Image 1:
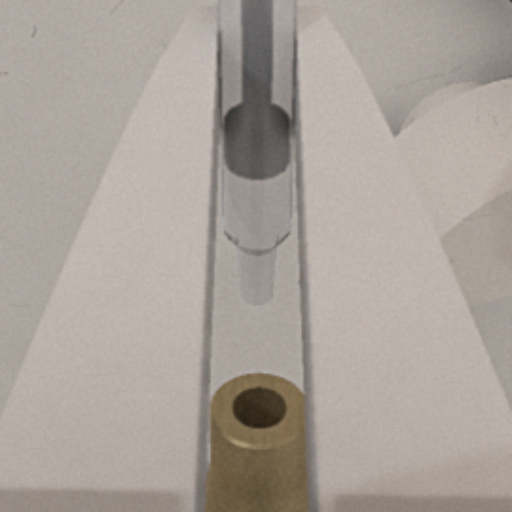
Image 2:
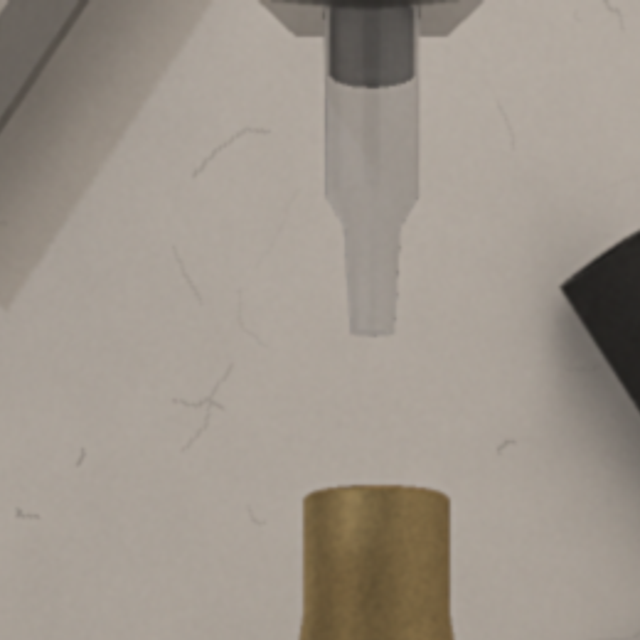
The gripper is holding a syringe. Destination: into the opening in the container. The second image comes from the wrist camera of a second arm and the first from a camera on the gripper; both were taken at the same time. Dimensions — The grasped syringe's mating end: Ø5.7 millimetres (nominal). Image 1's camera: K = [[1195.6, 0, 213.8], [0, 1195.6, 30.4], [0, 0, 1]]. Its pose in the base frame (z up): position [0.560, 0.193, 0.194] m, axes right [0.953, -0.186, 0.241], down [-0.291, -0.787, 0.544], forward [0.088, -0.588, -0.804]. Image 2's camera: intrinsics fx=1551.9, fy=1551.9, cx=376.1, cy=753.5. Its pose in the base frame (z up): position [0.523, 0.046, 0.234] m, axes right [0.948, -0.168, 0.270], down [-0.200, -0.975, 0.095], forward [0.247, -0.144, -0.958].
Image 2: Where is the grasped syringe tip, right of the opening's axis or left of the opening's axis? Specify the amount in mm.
Left, 0.4 mm
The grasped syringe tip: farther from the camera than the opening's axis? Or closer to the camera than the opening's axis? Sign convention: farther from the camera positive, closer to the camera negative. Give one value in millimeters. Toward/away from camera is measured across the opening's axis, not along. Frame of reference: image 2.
4.8
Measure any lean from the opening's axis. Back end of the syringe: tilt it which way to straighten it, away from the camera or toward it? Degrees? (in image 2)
Away from the camera, 6°
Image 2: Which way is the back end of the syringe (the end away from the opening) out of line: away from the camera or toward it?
Toward it
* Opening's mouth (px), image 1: (259, 407)
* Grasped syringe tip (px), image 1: (256, 292)
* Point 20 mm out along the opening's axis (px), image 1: (260, 300)
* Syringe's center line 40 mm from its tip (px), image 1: (257, 61)
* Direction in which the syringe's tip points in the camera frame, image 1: [0.02, 0.82, 0.58]
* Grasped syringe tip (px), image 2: (372, 333)
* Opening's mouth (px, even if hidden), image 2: (376, 496)
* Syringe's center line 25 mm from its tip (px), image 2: (371, 72)
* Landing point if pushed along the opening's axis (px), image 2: (372, 504)
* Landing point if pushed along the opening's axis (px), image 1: (256, 382)
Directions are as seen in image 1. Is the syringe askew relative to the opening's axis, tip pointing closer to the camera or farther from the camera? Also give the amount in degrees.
Farther, 6°
